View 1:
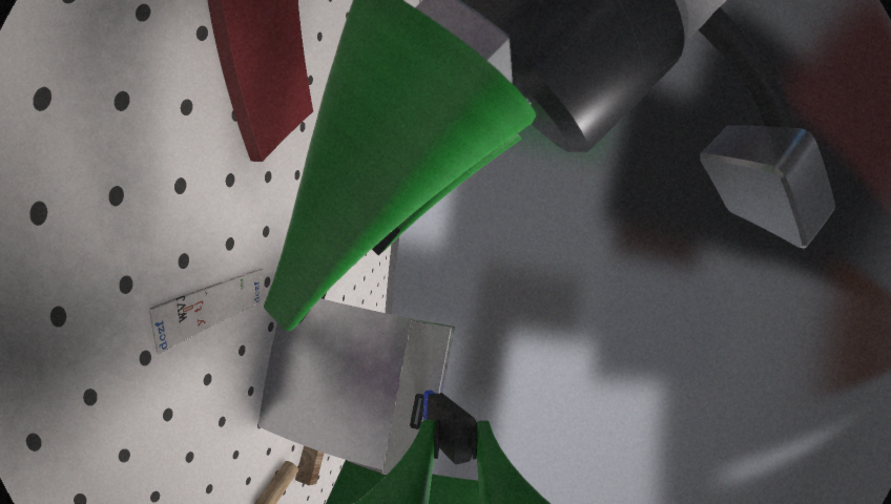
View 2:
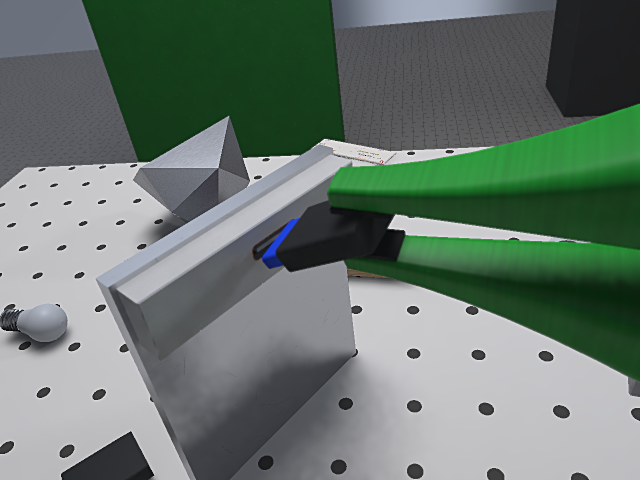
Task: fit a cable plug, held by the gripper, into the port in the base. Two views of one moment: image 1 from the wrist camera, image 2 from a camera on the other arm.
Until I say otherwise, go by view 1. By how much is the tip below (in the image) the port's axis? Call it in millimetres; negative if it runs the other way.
-5
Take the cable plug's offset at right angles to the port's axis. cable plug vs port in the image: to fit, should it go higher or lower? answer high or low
low
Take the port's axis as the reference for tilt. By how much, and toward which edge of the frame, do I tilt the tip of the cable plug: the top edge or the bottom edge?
14° toward the bottom edge
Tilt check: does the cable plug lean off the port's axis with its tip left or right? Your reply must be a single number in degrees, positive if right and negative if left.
-26
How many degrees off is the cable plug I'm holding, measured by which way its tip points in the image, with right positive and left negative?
-26°
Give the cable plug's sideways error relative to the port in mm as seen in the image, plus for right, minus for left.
+6 mm
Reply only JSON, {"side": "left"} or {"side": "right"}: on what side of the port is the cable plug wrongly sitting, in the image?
{"side": "right"}
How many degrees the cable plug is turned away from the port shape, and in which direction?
10° counterclockwise
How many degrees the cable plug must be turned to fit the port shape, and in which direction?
10° clockwise
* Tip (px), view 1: x=427, y=406
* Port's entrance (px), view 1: x=417, y=411
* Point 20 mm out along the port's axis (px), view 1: x=414, y=417
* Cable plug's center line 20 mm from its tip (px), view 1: x=442, y=421
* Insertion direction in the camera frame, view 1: [0.00, 0.32, 0.95]
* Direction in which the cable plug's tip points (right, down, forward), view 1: [-0.44, 0.05, 0.90]
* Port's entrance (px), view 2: x=275, y=239
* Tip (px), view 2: x=280, y=244
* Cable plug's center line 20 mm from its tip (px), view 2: x=321, y=232
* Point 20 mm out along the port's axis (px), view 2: x=316, y=257
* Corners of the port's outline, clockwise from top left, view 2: x=251, y=248, x=294, y=218, x=297, y=231, x=255, y=261
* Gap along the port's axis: 10 mm
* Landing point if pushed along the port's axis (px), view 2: x=261, y=235
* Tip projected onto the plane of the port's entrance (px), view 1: x=428, y=404
